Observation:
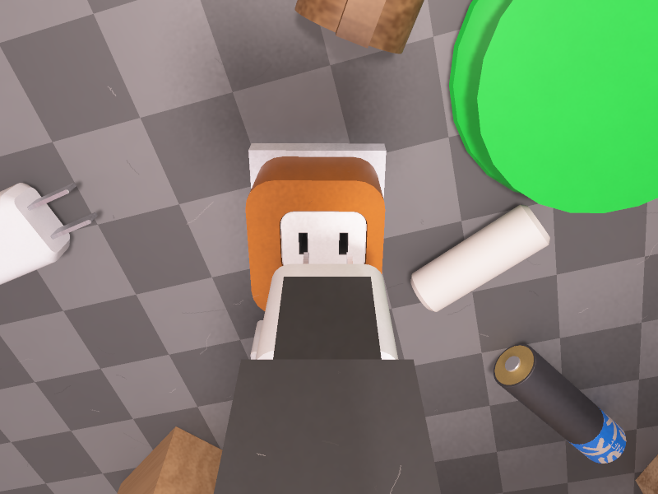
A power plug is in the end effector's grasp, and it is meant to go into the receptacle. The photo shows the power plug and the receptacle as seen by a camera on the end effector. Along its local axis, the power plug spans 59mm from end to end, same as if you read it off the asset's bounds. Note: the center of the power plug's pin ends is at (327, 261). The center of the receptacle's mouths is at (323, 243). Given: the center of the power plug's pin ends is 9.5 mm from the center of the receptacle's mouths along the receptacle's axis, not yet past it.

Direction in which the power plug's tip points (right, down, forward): [0.01, -0.44, 0.90]
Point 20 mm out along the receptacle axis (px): (322, 274)
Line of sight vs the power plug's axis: 28°
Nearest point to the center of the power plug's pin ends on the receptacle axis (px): (322, 257)
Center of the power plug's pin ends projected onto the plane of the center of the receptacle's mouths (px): (328, 247)
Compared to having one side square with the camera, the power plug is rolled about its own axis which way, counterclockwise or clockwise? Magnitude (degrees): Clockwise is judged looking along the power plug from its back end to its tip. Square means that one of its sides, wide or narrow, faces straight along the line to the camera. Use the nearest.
0°
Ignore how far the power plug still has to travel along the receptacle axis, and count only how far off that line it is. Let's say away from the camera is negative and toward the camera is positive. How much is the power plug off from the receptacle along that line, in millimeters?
-1.2 mm
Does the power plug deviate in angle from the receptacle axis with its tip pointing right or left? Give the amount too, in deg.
0°
